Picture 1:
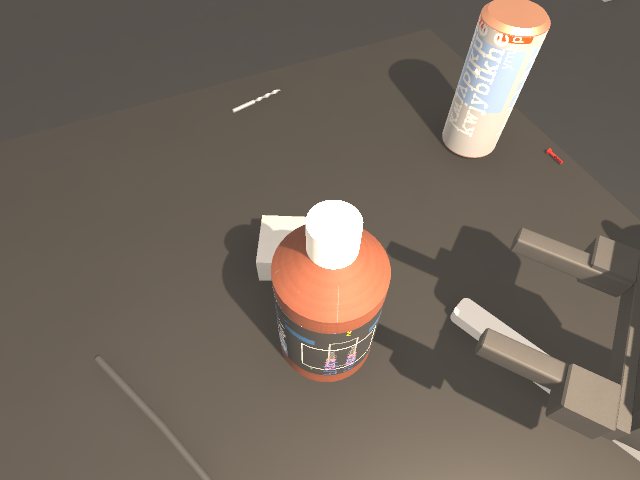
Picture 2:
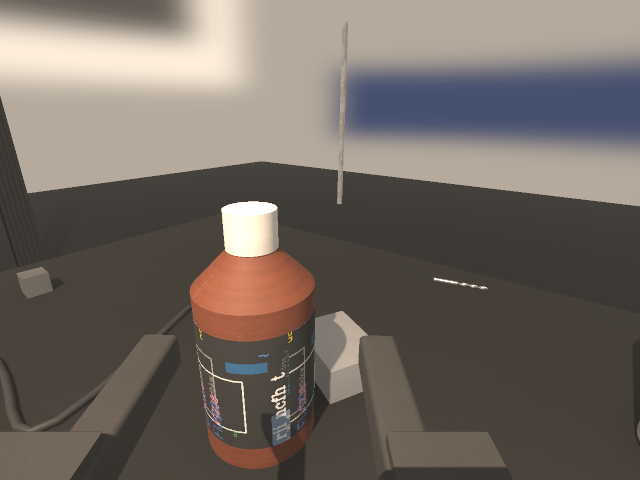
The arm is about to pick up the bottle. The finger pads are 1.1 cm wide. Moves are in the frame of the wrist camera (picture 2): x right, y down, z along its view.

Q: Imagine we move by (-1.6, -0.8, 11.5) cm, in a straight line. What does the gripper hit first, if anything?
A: The bottle

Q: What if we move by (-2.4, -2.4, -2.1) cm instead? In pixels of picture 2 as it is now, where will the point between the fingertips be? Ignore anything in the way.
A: (159, 279)

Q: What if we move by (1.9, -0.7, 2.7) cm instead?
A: (329, 310)

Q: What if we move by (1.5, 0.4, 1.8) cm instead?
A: (317, 345)

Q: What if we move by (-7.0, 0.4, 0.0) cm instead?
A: (43, 362)

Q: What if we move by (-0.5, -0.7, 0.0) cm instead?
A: (252, 327)

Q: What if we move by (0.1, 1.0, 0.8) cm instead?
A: (276, 373)

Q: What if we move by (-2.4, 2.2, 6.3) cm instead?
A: (239, 353)
